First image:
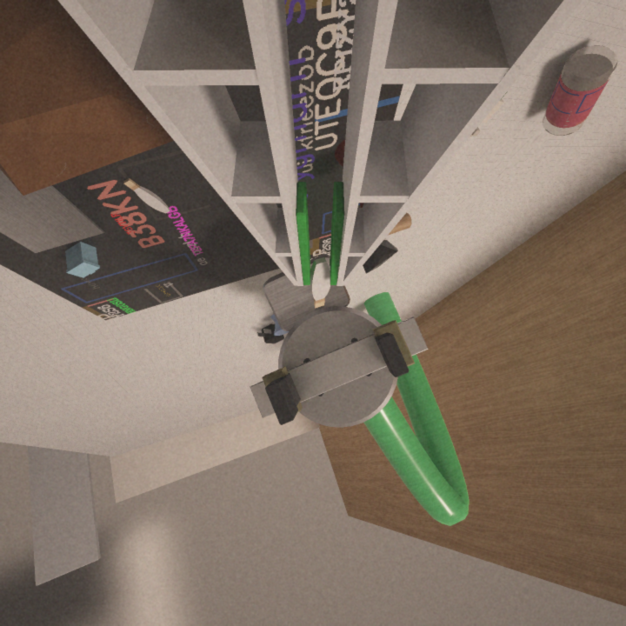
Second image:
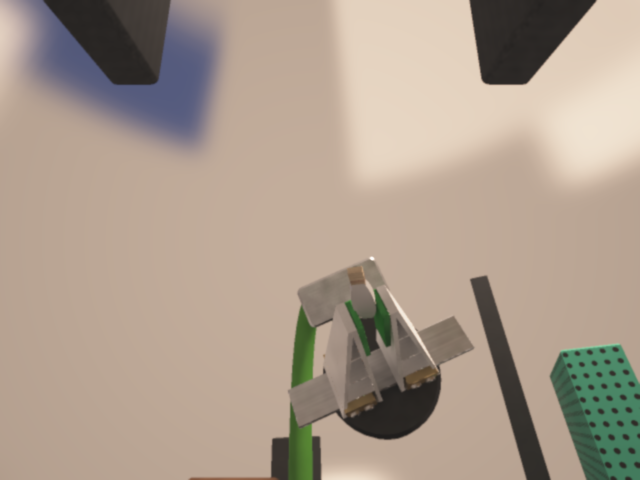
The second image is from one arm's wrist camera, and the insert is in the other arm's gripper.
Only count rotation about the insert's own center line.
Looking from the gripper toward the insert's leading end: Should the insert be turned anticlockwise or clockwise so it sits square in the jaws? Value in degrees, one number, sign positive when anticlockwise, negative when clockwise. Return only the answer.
-20

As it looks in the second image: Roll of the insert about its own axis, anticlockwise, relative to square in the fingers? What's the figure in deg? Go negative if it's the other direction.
-20

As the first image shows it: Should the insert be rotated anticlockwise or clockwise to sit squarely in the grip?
Clockwise

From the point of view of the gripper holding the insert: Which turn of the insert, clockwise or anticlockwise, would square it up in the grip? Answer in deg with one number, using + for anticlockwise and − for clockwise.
-20
